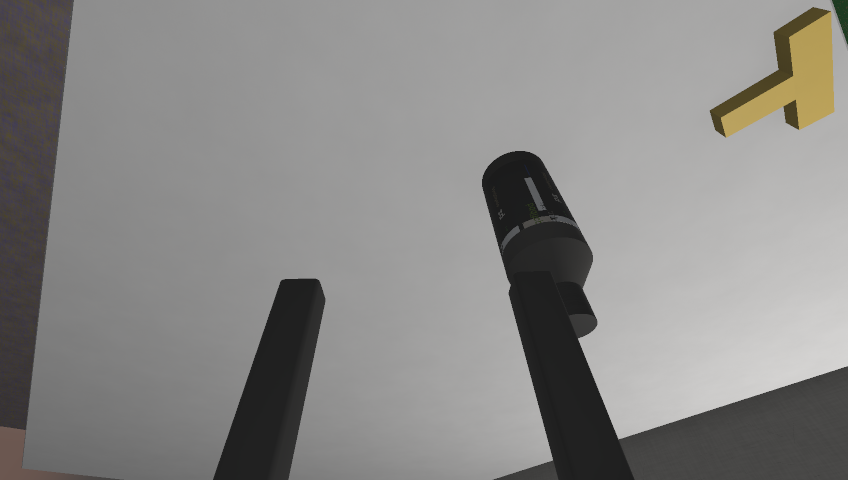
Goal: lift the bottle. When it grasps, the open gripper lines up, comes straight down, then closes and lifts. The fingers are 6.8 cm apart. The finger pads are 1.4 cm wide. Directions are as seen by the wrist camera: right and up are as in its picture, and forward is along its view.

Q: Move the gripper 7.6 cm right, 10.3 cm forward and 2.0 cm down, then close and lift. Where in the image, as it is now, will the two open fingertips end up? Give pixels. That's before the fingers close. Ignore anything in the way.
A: (485, 298) and (588, 295)

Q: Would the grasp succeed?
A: Yes
